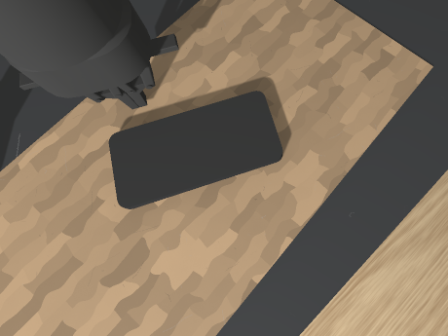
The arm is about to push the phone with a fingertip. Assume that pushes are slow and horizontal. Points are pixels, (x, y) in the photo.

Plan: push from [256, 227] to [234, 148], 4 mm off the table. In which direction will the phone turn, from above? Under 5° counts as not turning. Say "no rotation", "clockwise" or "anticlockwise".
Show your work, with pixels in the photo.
In the photo, it goes mostly up.
The center of mass is at [196, 147].
The push's line passes right of the center of mass.
Pushing up, right of the center of mass, turns it counterclockwise.
Answer: anticlockwise
